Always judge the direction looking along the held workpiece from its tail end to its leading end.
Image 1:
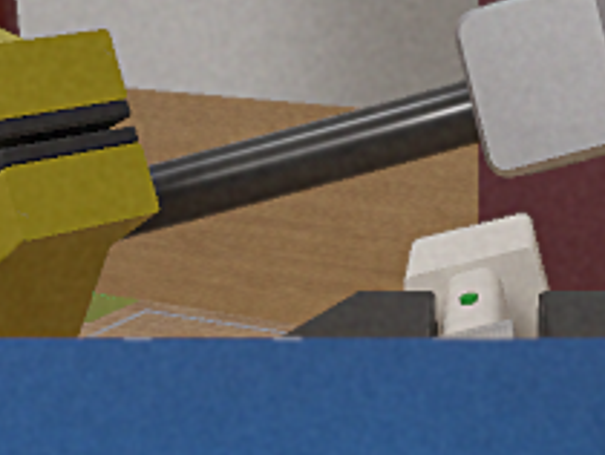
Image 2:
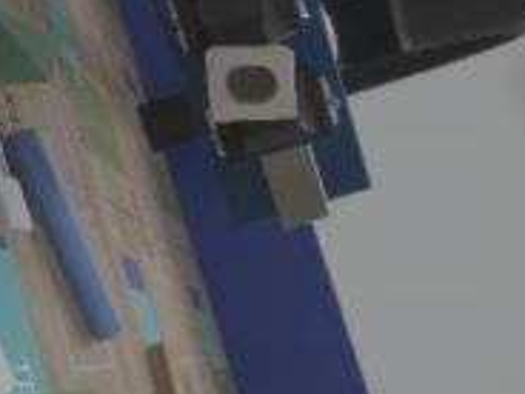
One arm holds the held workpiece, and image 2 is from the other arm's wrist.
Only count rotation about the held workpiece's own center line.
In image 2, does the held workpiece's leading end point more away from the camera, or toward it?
toward
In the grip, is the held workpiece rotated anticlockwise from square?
yes
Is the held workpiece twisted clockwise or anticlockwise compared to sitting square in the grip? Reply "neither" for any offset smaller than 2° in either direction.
anticlockwise
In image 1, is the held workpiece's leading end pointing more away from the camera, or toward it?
away
